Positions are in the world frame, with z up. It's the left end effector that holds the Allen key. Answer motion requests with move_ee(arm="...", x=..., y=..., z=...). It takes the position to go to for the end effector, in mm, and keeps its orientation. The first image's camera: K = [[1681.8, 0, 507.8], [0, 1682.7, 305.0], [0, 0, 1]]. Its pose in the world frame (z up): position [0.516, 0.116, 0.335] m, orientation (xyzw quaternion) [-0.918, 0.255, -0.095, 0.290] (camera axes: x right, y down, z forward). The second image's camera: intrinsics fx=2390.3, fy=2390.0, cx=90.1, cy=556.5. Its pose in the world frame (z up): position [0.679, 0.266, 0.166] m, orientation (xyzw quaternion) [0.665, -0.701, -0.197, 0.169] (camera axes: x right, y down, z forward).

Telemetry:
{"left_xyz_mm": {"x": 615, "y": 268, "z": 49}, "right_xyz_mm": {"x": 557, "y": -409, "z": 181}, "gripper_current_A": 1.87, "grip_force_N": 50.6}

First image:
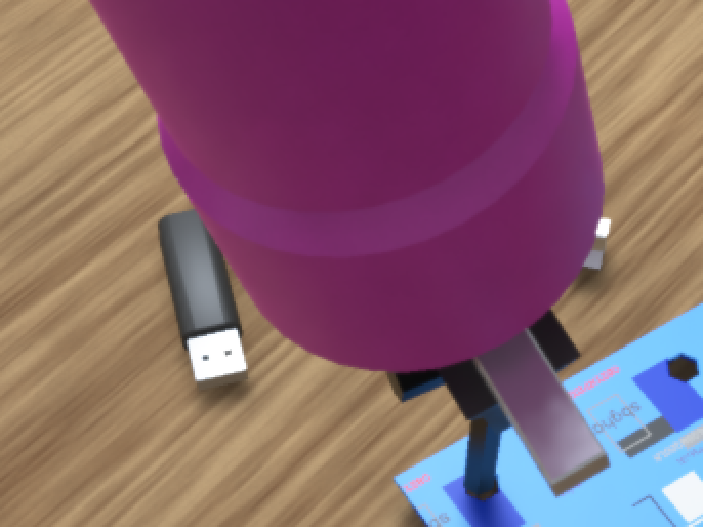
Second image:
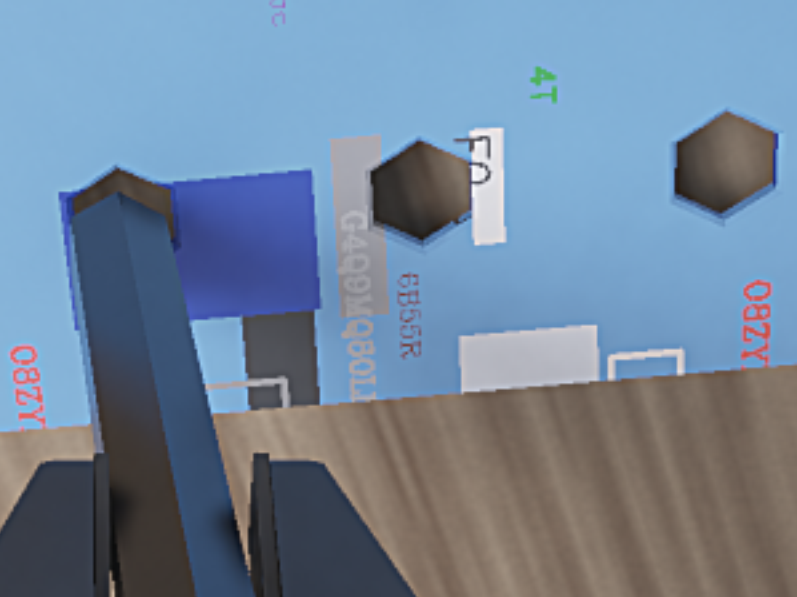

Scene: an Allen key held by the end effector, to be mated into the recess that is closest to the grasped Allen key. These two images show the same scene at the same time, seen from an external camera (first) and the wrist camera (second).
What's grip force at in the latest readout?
50.6 N
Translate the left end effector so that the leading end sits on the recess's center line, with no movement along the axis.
move_ee(arm="left", x=616, y=268, z=49)
